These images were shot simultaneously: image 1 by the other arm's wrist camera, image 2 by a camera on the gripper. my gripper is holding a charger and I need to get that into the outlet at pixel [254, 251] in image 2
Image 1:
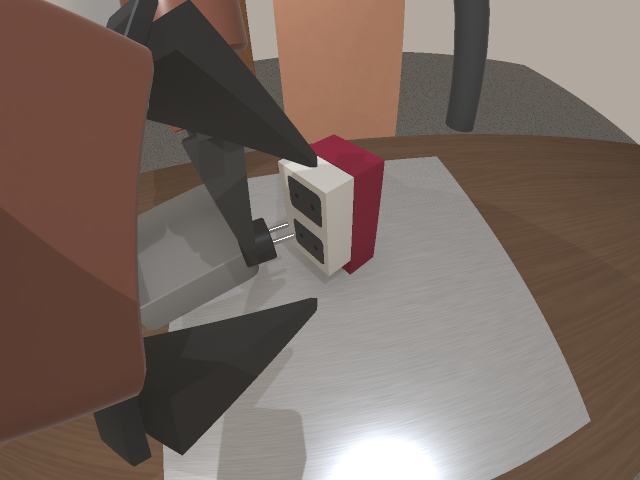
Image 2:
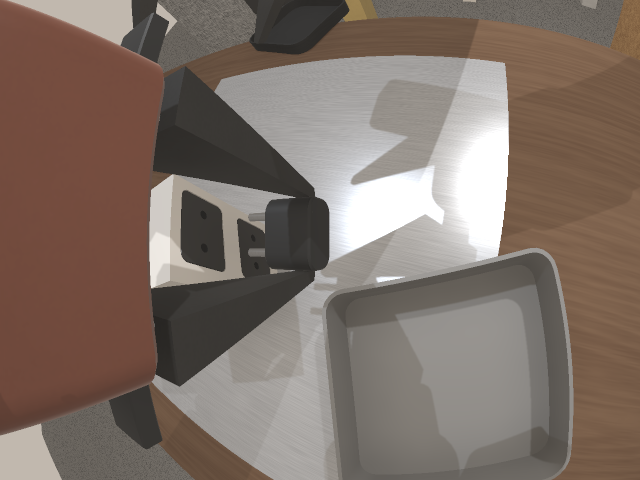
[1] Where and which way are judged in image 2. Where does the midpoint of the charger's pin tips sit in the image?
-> (249, 234)

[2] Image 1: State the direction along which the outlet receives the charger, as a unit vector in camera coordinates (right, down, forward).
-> [0.76, -0.50, 0.42]

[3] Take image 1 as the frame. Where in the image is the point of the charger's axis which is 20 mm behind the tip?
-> (267, 237)

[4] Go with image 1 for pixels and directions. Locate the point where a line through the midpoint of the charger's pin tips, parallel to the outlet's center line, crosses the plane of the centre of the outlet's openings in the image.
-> (305, 220)

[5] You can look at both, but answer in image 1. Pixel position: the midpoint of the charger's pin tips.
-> (291, 229)

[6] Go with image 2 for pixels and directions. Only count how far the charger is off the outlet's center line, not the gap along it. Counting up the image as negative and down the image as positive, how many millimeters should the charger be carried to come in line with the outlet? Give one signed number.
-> +10.3 mm

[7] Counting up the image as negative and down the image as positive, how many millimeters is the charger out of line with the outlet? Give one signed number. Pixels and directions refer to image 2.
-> -10.3 mm

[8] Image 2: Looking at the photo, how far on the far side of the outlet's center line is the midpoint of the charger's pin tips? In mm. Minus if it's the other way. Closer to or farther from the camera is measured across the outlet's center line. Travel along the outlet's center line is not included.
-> -22.2

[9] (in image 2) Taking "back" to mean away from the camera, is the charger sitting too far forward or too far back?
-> too far forward

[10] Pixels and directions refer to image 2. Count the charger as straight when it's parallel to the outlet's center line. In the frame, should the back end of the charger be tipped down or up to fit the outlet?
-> up

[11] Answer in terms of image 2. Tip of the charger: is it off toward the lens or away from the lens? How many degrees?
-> Away from the lens, 7°

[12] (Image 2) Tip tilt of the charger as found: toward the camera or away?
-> As found, the tip is tilted 7° away from the camera.

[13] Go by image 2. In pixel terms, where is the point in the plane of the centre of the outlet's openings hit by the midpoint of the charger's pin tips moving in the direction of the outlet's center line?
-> (229, 243)

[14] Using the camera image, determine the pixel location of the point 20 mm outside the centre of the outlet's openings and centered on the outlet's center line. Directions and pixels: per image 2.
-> (281, 241)

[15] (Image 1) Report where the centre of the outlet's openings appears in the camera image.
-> (308, 241)

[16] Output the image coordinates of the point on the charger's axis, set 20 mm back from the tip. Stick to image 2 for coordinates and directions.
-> (281, 234)

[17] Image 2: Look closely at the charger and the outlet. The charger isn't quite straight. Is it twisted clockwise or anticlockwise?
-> anticlockwise

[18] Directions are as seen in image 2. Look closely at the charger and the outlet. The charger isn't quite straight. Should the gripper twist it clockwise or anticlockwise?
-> clockwise
